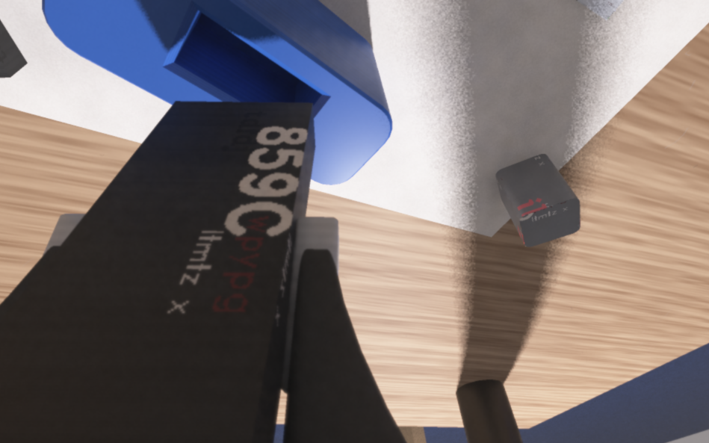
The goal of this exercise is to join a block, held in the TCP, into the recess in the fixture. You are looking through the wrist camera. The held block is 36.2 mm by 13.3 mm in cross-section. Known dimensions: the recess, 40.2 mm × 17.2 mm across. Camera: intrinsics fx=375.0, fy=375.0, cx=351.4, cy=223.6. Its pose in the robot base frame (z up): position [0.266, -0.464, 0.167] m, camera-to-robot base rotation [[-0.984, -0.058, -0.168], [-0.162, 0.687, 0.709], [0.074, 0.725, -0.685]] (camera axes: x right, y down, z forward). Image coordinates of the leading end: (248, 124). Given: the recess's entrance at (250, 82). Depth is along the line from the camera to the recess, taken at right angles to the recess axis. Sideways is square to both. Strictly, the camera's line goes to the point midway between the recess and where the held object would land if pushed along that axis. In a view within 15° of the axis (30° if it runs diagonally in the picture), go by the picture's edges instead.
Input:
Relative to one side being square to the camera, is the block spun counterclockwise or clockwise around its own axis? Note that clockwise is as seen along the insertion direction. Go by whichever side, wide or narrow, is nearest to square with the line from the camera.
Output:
Counterclockwise

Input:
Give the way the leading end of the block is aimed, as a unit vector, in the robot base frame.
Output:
[-0.09, 0.05, -0.99]

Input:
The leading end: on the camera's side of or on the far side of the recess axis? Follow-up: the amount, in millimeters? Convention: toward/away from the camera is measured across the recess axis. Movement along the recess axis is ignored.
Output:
3.5 mm to the far side

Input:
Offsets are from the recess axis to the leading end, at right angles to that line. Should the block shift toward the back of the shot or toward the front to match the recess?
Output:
Toward the front

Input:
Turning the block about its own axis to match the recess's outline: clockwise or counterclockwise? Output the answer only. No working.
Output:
Clockwise

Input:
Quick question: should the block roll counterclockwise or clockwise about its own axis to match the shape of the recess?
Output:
Clockwise

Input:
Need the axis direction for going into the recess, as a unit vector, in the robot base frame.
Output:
[0.00, 0.00, -1.00]

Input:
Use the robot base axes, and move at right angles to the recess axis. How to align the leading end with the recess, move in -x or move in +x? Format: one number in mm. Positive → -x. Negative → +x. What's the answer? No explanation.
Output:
-1.2

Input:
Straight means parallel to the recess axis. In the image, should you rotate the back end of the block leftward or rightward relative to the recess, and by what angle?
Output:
Rightward, 6°

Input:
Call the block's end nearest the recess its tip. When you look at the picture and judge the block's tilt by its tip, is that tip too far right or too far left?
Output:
The tip is too far right.

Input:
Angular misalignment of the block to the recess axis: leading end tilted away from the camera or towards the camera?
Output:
Away

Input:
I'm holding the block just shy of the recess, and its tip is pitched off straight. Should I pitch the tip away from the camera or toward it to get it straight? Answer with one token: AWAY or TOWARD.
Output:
TOWARD

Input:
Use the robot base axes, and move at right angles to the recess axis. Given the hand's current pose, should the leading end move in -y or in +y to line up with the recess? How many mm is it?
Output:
3.9 mm -y

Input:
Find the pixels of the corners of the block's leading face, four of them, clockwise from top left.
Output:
(175, 100), (312, 102), (315, 146), (189, 145)

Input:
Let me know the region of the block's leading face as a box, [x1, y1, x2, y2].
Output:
[175, 100, 315, 146]

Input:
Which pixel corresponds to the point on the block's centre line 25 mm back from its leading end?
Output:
(225, 178)

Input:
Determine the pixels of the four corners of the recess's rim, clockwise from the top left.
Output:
(196, 12), (322, 97), (292, 135), (171, 65)

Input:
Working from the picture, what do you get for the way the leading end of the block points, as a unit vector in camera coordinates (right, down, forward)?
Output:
[0.00, -0.68, 0.73]

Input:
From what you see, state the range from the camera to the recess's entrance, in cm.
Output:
12.4 cm

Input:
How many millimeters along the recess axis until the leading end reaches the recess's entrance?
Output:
17.0 mm

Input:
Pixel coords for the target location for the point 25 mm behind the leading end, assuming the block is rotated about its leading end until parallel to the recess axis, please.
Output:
(236, 183)

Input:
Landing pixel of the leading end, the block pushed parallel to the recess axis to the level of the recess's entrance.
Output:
(254, 94)
